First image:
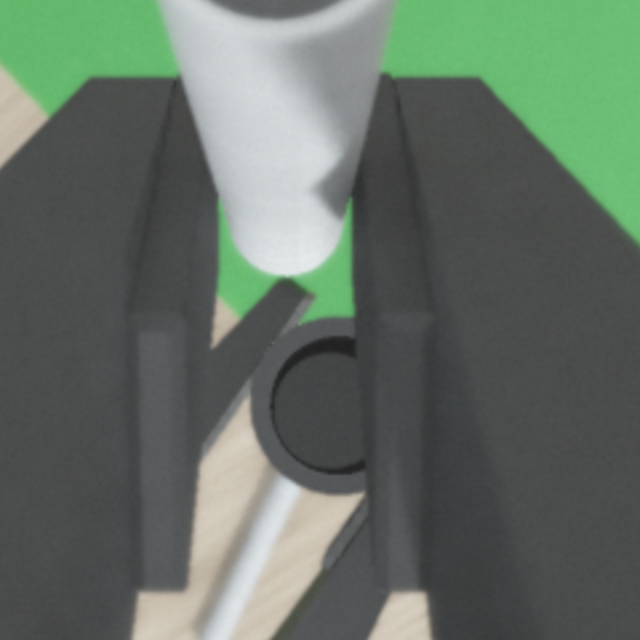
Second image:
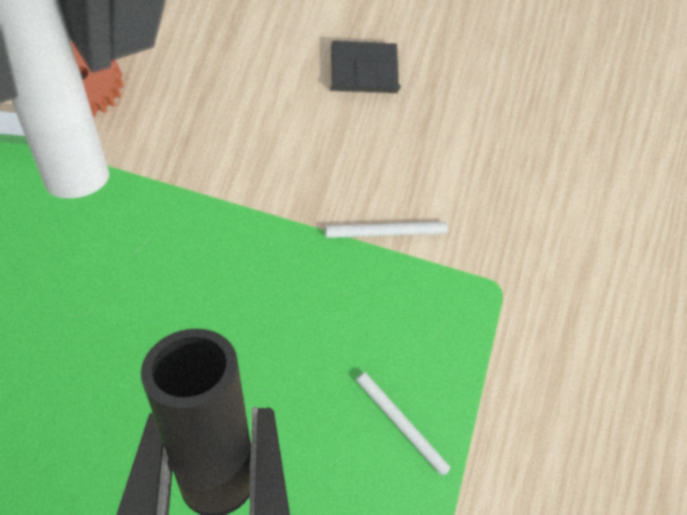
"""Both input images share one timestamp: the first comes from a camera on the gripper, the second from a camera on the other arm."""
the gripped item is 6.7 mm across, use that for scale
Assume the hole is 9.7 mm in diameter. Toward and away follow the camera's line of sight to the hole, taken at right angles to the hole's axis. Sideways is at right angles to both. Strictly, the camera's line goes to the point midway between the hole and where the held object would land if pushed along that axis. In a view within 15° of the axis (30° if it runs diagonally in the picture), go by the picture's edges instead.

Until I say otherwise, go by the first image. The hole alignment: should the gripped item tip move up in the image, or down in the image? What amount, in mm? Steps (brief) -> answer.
Leading end at [286, 217], hole at [338, 405]
Gap along the axis ≈ 26.4 mm
Pushed straight in, it lands at [287, 257]
Its miss has a component of 147.5 px up in the image
Scale that way ≈ 14.26 px/mm
Offset = 147.5 / 14.26 = 10.3 mm
So: down, 10.3 mm

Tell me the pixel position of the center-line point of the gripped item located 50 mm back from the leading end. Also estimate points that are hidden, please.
[280, 57]

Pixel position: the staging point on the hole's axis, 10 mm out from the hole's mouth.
[342, 402]

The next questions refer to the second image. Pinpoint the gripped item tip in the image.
[76, 177]

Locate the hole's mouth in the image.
[189, 365]

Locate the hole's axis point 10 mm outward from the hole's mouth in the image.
[177, 317]

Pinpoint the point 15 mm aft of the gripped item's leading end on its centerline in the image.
[33, 49]

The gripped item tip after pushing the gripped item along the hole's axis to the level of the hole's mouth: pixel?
[128, 329]
